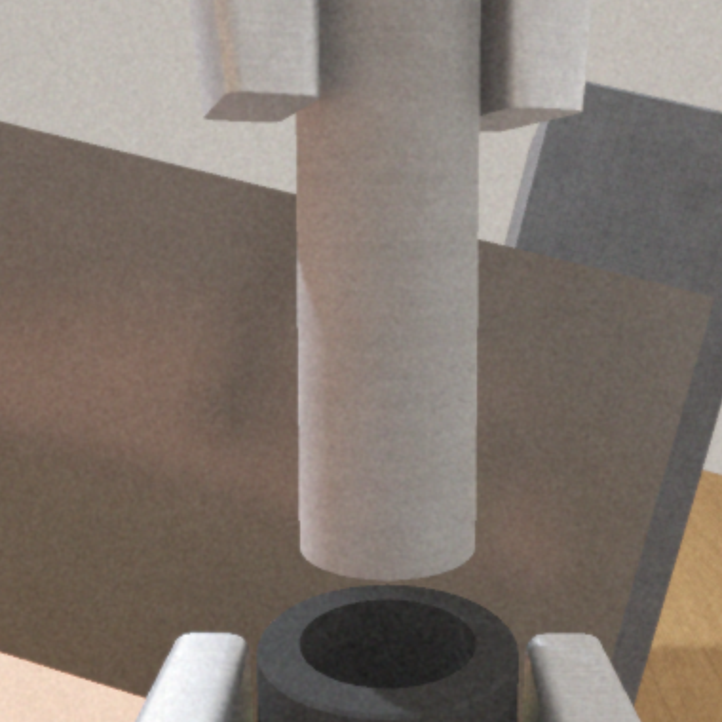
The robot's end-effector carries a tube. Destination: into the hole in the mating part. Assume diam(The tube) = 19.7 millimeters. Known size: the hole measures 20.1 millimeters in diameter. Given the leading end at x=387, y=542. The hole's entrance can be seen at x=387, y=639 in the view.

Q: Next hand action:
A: It's lined up and straight, so guide it straight in.

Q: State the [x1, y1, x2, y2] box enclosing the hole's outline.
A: [299, 599, 475, 688]

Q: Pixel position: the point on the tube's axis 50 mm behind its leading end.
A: x=387, y=91

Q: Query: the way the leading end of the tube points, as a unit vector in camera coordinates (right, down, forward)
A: [0.00, 1.00, 0.09]

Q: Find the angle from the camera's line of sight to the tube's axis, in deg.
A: 68 deg

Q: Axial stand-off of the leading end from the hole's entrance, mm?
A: 11.3 mm

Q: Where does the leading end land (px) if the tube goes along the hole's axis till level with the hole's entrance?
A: x=387, y=639
